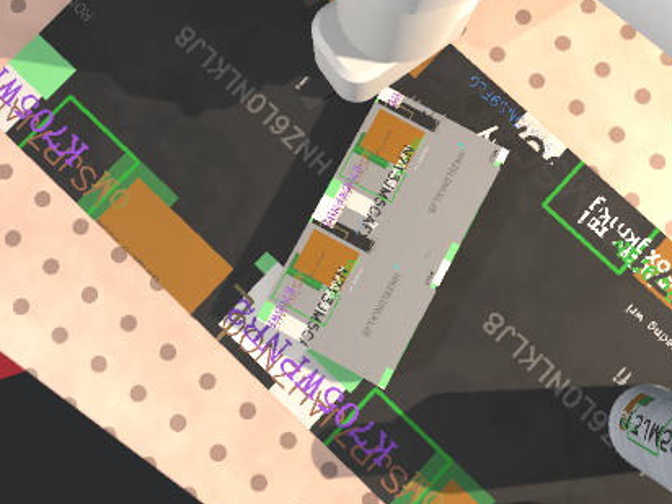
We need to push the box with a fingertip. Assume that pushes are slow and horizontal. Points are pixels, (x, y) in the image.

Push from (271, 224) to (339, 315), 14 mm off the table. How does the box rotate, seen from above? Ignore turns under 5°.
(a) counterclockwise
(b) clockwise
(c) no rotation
a
